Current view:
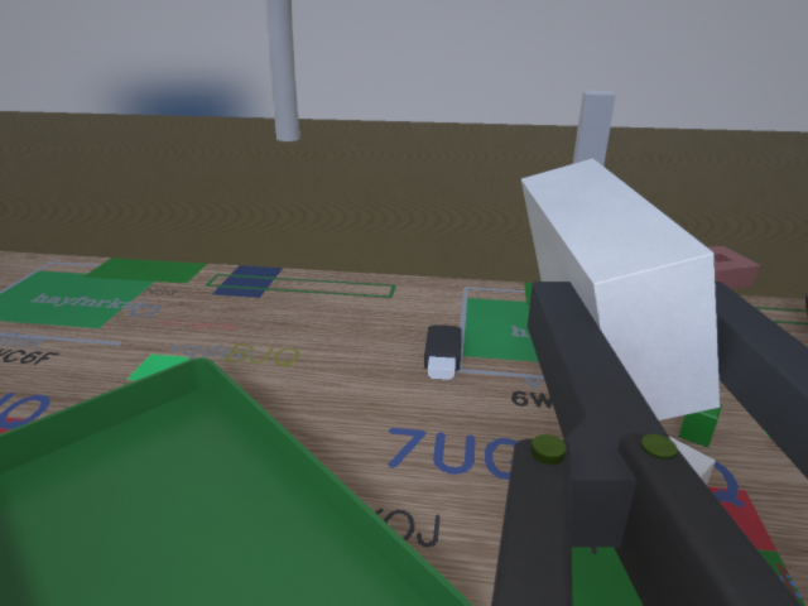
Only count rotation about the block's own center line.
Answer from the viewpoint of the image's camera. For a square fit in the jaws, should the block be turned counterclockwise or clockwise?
Clockwise
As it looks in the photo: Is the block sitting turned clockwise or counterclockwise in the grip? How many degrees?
Counterclockwise, 17 degrees
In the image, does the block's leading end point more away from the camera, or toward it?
Away
